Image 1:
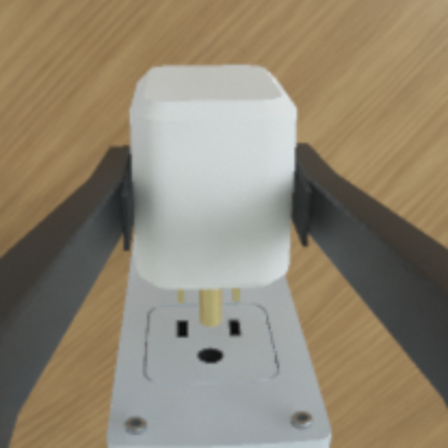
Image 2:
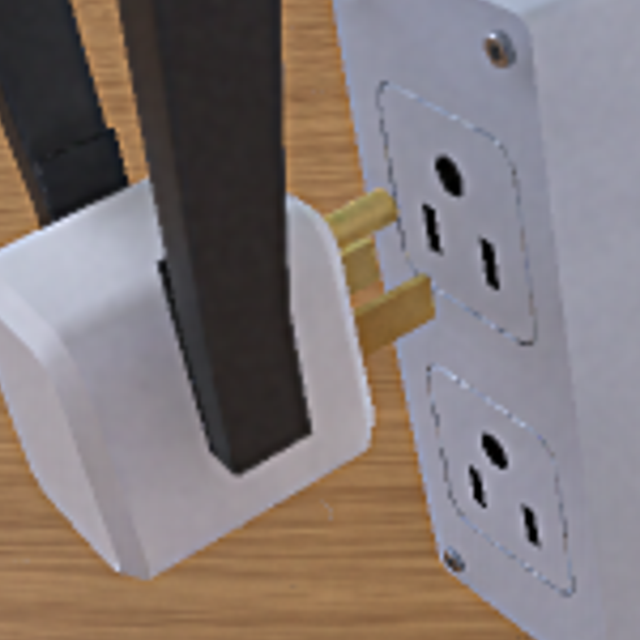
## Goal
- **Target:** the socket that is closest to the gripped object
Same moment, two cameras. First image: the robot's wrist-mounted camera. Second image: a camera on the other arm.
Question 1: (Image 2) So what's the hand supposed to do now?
It's lined up and straight, so guide it straight in.
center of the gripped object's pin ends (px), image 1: (209, 308)
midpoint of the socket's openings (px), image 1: (209, 340)
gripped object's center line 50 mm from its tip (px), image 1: (210, 93)
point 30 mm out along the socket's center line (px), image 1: (210, 228)
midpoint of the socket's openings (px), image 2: (455, 214)
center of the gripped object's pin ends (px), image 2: (396, 242)
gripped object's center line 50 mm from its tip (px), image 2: (60, 422)
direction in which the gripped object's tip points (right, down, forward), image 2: [0.70, -0.40, 0.59]
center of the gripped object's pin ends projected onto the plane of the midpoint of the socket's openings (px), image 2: (455, 211)
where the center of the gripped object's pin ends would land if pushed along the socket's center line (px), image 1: (209, 341)
